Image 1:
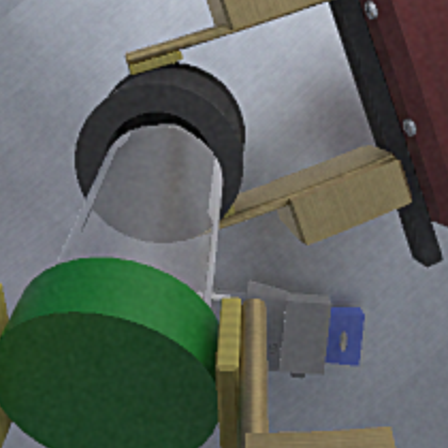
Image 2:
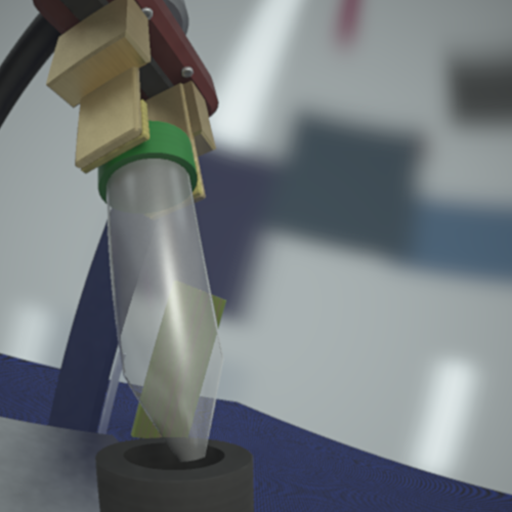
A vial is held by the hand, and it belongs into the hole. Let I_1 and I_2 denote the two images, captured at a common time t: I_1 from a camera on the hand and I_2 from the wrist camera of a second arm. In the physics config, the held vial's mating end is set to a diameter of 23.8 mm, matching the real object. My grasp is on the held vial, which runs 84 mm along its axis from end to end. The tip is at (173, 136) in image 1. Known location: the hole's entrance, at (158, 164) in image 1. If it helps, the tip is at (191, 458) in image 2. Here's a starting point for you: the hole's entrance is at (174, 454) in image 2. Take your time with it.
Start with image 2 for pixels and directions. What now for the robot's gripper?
Swing the vial's back end 10.6° right and 9.0° closer to the camera, pivoting on its tip. Move the vial 4.2 mm left and 6.5 mm farther from the camera. Then slide it straight in.
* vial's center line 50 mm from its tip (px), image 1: (140, 256)
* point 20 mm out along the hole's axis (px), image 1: (149, 185)
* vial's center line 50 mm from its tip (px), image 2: (156, 255)
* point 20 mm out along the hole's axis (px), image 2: (173, 374)
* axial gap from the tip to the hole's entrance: 0.9 mm
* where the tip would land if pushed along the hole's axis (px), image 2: (192, 462)
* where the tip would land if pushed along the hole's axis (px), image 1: (173, 136)

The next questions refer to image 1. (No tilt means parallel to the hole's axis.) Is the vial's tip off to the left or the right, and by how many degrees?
The right, 2.4°

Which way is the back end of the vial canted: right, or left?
It's canted left.
